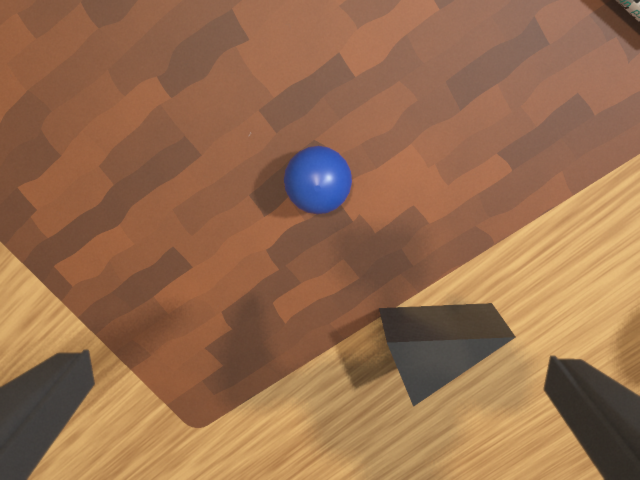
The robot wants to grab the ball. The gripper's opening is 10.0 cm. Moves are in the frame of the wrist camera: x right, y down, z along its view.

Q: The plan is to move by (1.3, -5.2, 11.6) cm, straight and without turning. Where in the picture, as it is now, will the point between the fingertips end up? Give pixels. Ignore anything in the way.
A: (347, 188)

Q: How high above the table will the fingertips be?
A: 3.8 cm

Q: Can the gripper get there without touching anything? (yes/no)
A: yes

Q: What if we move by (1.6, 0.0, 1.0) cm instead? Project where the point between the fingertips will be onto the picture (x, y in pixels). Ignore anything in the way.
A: (385, 358)

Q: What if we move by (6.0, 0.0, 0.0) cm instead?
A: (591, 369)
